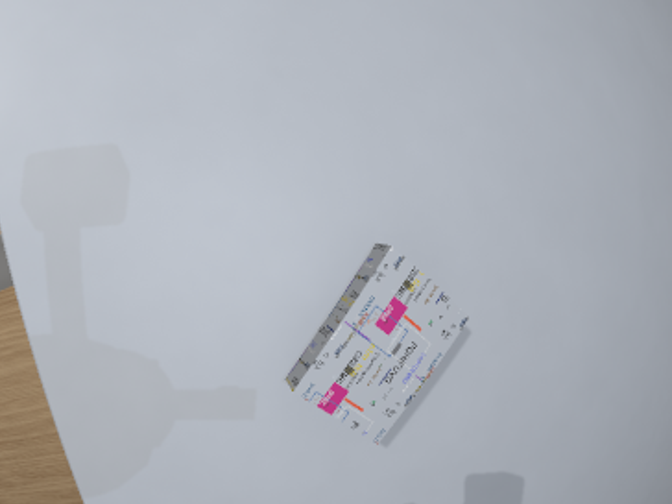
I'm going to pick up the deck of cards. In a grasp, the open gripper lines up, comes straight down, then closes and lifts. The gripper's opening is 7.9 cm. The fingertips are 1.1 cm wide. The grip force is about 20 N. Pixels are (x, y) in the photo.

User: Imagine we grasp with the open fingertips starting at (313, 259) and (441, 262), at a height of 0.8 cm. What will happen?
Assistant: It slips out as the fingers close.
